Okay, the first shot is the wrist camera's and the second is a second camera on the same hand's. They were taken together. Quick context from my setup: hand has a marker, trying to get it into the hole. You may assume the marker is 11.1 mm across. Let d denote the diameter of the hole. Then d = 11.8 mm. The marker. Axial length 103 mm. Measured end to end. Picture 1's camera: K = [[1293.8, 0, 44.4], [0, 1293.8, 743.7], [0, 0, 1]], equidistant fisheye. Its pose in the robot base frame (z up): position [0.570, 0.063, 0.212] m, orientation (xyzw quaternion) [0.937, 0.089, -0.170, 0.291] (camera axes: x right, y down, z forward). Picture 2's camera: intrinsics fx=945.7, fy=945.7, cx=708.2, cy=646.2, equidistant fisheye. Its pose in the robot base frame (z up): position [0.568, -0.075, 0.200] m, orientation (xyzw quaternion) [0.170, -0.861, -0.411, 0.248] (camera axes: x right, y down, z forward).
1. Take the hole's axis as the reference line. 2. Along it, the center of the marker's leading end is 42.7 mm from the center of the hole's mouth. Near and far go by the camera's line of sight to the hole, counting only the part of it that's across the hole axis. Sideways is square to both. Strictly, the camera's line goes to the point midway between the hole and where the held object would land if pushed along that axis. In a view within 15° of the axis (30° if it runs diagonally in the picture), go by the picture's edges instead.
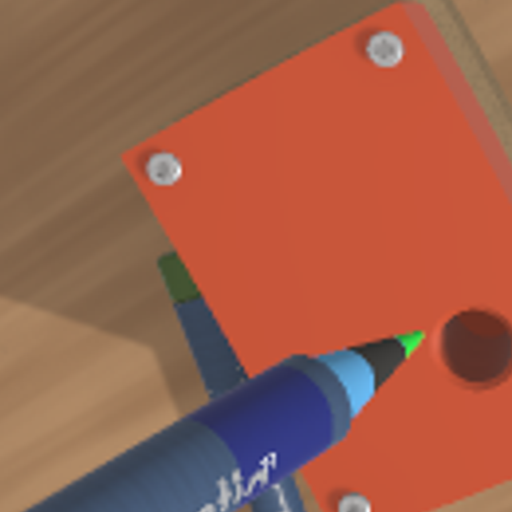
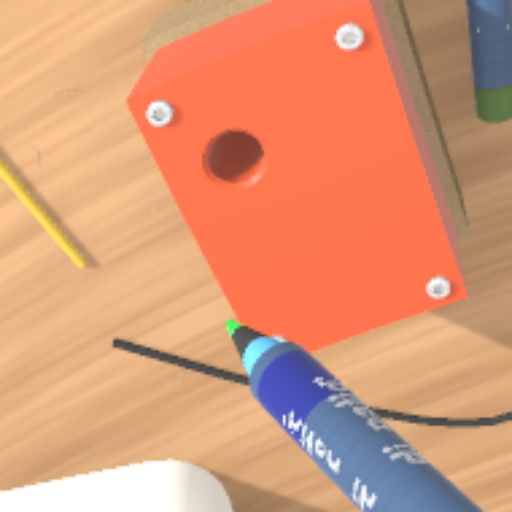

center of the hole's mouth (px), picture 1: (474, 348)
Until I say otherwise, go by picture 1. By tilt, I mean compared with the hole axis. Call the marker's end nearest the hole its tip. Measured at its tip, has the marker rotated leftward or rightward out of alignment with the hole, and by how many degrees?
Rightward, 26°
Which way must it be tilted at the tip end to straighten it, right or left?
left
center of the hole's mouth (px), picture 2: (235, 159)
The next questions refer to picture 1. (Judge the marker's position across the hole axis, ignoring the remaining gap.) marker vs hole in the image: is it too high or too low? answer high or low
high
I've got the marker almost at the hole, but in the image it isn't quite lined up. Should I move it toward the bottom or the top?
bottom
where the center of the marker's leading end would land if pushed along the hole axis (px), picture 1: (450, 270)
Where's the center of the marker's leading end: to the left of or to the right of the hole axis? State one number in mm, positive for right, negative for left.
-5
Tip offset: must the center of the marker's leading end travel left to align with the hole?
no
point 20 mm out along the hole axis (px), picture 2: (223, 202)
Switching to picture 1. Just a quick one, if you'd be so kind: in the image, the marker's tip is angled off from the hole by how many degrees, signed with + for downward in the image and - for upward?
-11°
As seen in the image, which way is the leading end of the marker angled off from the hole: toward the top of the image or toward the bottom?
top
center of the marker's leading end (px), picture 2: (228, 322)
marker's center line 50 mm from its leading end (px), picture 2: (364, 457)
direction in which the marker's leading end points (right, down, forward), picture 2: [-0.71, -0.60, 0.38]
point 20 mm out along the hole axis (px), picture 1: (464, 382)
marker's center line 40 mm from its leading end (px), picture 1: (207, 465)
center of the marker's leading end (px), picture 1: (420, 334)
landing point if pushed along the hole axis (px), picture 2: (248, 212)
